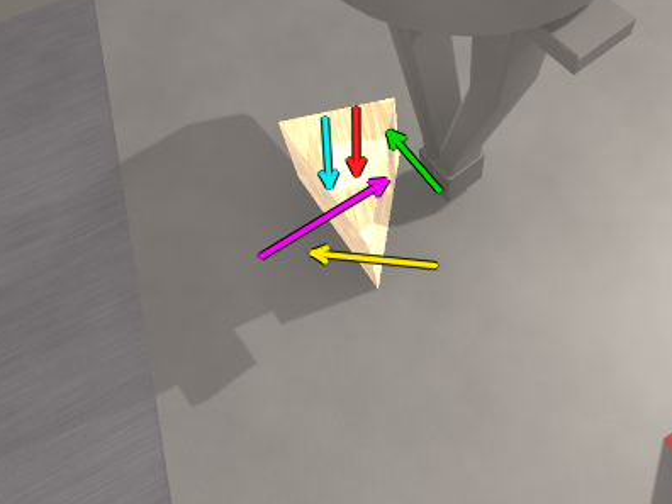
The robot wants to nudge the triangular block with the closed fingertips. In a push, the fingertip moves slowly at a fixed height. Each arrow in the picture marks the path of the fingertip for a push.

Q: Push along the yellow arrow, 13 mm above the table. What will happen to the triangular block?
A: It slides, and turns clockwise by about 50° (seen from above).
